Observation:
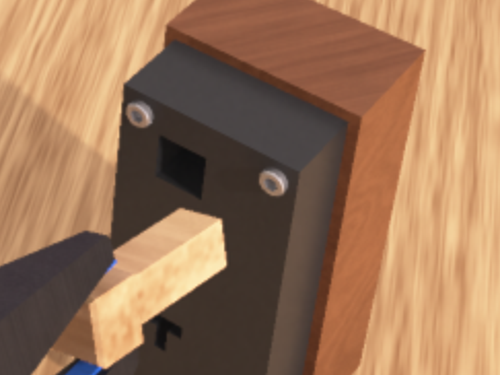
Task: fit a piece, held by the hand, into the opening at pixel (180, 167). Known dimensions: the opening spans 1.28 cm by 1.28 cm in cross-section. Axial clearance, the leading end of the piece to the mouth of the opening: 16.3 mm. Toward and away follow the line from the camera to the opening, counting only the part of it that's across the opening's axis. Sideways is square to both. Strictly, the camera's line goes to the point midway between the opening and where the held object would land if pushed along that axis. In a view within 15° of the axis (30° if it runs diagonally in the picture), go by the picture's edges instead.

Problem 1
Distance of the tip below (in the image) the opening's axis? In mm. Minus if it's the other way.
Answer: 14.5
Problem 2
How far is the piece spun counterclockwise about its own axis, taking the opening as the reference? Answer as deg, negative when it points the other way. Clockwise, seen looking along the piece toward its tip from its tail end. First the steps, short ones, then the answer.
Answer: Across its tip, its midline runs from (200, 213) to (206, 259)
Matched to the opening, that would run from (207, 216) to (199, 256)
So it's rolled about 19° counterclockwise
Answer: 19
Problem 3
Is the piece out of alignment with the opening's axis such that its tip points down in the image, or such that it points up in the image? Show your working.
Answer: Tip at (203, 236)
30 mm back along its center line: (114, 295)
If it were straight, that would be at (125, 316)
The difference has a component of 22.3 px up in the image
At about 4.91 px/mm, that's 22.3 / 4.91 = 4.5 mm
Its tail end leans asin(4.5 / 30) = 9° that way, so its tip points down in the image
Answer: down
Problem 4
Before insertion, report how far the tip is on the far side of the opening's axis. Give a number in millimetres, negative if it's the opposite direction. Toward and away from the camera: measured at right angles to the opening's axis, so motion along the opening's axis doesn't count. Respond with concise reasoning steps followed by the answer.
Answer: Tip at (203, 236), opening at (180, 167)
Gap along the axis ≈ 16.3 mm
Pushed straight in, it lands at (242, 197)
Its miss has a component of 23.2 px towards the camera
Scale that way ≈ 2.89 px/mm
Offset = 23.2 / 2.89 = 8.0 mm
Answer: -8.0
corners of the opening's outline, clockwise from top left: (159, 134), (206, 158), (201, 200), (155, 175)
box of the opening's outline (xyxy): [155, 134, 206, 200]
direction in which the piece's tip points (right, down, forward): [0.70, -0.29, 0.65]
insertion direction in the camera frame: [0.62, -0.43, 0.65]
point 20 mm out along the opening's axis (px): (131, 214)
